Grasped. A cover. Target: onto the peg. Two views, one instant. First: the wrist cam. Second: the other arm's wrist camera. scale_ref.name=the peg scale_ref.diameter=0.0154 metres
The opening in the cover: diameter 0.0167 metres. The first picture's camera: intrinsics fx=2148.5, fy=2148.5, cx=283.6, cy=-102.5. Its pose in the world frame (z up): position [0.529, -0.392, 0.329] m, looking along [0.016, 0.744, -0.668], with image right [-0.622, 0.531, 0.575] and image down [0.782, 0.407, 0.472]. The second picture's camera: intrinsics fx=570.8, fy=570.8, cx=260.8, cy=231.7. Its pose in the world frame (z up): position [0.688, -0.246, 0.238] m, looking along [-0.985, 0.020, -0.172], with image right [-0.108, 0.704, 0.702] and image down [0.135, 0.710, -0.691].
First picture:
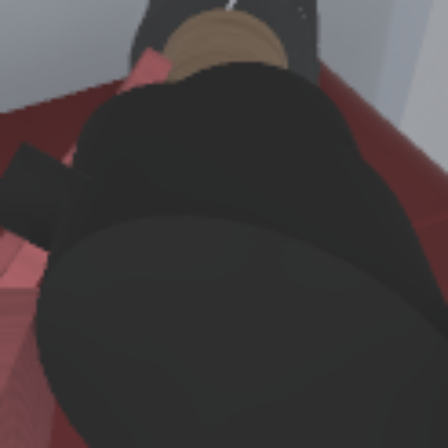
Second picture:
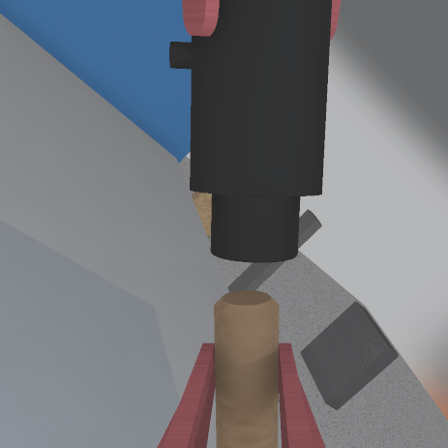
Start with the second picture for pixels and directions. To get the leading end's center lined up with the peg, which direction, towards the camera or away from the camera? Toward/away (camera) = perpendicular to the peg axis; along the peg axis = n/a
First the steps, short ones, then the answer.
The second picture: leading end at x=254, y=253, peg at x=246, y=297
The first picture: leading end at x=244, y=176, peg at x=204, y=182
Let g be the gap along the axis, d the offset away from the second picture's camera, and s the offset to the right in the second picture
s ≈ 1.9 mm
In the second picture it looks 10.5 mm out along the axis: 0.95 g + 0.32 d = 10.5
In the first picture it looks -1.1 mm out along the axis: 0.24 g - 0.9 d + 0.35 s = -1.1
Solving: g = 9.5 mm, d = 4.5 mm
So: towards
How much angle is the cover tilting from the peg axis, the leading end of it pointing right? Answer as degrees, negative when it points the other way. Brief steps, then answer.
Leading end at x=254, y=253
50 mm back along its center line: x=261, y=36
If it were straight, that would be at x=253, y=35
The difference has a component of 7.7 px right
At about 4.46 px/mm, that's 7.7 / 4.46 = 1.7 mm
Its back end leans asin(1.7 / 50) = 2° that way, so its leading end points left
So: -2
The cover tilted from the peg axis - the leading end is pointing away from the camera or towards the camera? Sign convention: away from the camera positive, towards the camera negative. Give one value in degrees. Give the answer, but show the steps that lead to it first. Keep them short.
If it were straight, the cover would be seen about 76° from end-on
It's seen about 78° from end-on
Its back end leans 78 - 76 = 2° away from the camera, so its leading end points towards the camera
So: -2
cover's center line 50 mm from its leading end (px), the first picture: x=264, y=341
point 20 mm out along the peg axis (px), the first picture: x=194, y=238
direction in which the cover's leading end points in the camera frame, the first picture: [-0.05, -0.09, 0.99]
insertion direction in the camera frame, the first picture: [0.00, -0.11, 0.99]
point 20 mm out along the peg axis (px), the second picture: x=246, y=213
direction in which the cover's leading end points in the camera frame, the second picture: [-0.03, 0.99, 0.17]
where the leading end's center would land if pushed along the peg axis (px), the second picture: x=254, y=291
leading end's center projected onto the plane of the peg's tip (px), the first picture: x=246, y=152
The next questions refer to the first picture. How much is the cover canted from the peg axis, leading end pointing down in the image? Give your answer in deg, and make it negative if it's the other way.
1
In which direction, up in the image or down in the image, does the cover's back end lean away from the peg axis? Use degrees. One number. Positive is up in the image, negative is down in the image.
1
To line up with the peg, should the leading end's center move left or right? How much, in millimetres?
left, 3.9 mm
